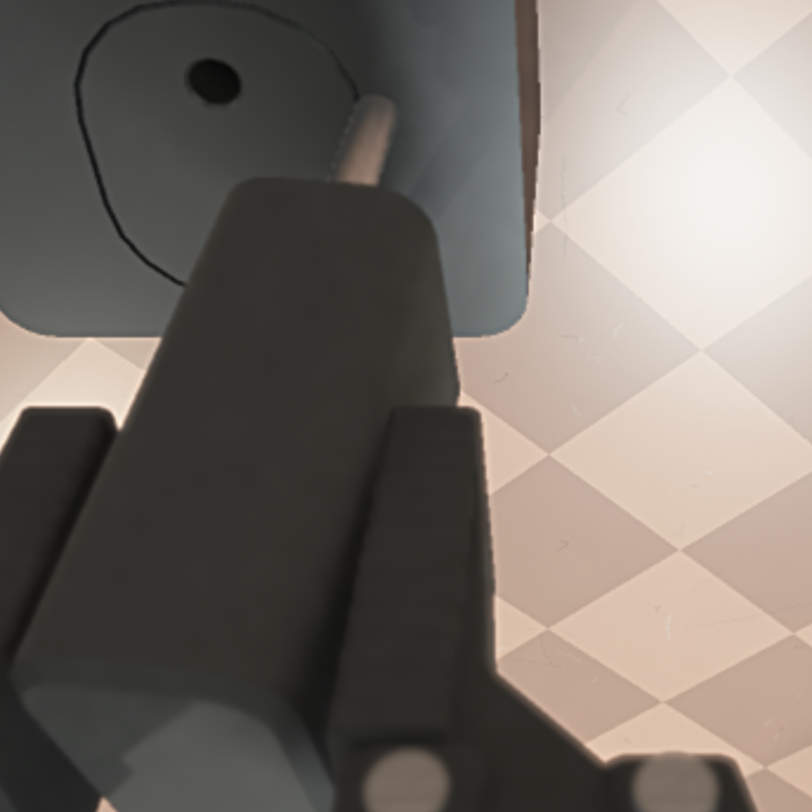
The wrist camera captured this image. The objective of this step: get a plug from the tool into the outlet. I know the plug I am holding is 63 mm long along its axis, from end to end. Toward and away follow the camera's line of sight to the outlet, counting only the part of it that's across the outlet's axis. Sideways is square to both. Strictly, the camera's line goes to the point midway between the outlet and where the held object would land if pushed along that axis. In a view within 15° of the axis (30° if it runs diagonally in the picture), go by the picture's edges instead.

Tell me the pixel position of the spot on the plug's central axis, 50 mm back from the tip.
(248, 616)

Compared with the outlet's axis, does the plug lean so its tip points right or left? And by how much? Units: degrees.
right, 2°

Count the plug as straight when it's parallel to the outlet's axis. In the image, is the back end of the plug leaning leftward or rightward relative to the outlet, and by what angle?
Leftward, 2°

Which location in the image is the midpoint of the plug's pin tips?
(392, 181)

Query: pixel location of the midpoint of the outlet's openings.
(231, 164)

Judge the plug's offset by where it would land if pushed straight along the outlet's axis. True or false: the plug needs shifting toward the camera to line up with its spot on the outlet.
False

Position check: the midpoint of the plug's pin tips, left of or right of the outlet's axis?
right

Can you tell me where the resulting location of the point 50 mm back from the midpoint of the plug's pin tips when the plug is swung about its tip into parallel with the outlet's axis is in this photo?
(302, 555)

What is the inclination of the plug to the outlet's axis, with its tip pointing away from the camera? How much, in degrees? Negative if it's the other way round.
-12

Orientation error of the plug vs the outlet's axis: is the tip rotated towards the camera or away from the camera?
towards

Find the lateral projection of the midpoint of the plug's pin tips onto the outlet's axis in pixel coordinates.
(222, 184)

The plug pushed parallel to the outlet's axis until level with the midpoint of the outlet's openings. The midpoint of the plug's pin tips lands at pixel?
(397, 160)

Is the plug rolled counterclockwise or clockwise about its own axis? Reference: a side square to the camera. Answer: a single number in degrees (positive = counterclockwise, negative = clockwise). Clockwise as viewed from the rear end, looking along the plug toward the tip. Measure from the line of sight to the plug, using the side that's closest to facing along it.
21
